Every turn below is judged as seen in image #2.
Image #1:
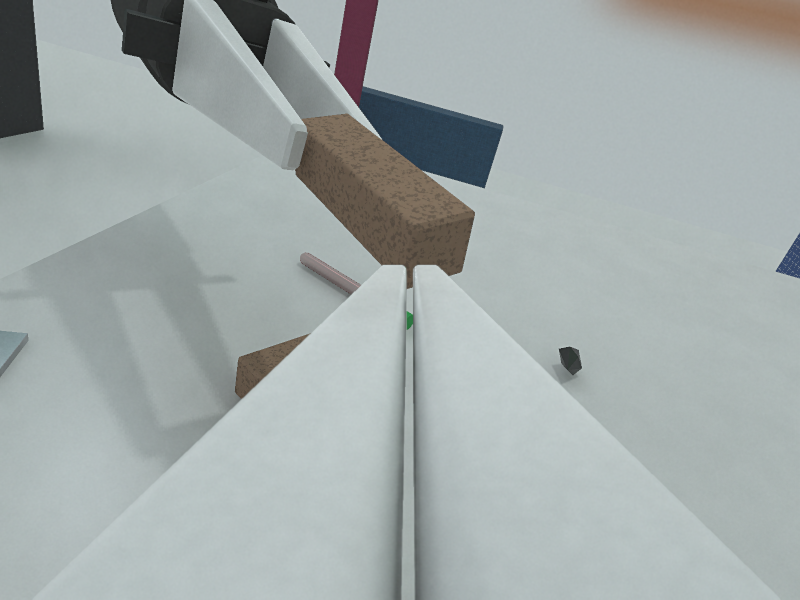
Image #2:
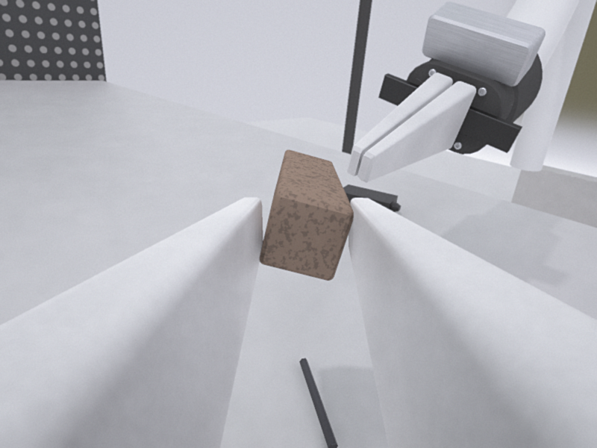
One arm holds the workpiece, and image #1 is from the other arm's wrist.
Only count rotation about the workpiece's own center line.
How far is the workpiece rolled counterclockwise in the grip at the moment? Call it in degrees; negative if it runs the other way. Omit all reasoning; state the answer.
-15
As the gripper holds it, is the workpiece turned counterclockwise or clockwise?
clockwise
